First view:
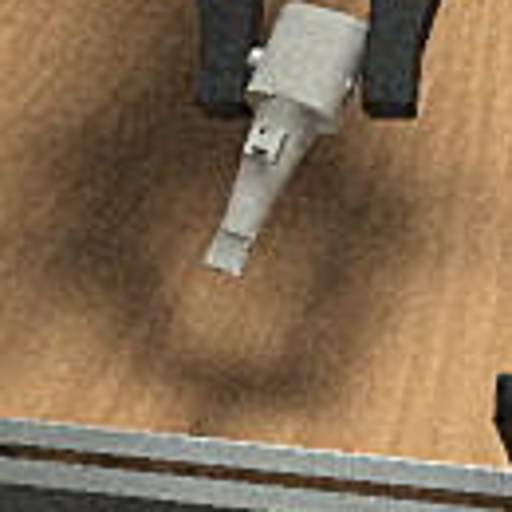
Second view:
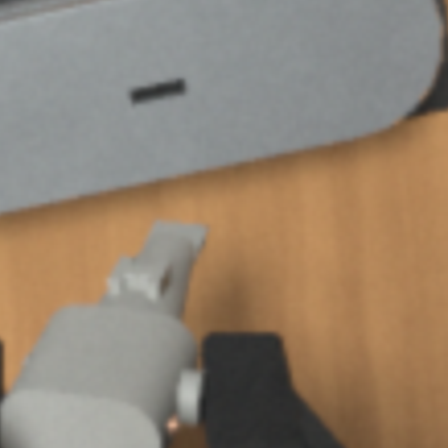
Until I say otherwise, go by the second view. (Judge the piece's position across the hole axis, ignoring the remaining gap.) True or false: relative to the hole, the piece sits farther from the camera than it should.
True
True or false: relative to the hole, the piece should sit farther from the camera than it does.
False
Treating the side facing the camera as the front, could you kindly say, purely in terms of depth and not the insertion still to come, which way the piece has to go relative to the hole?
Toward the front
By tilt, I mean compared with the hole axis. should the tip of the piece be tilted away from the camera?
yes
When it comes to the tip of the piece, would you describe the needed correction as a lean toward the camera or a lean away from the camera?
Away
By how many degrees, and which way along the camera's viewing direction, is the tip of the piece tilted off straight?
3° toward the camera
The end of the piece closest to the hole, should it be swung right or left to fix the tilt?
It should be swung left.
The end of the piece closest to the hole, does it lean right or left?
It leans right.
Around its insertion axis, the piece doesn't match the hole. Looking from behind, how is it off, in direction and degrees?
Clockwise by 12°
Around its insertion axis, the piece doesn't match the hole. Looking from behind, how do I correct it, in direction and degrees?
Counter-clockwise by 12°
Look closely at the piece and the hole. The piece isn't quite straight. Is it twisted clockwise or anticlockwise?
clockwise
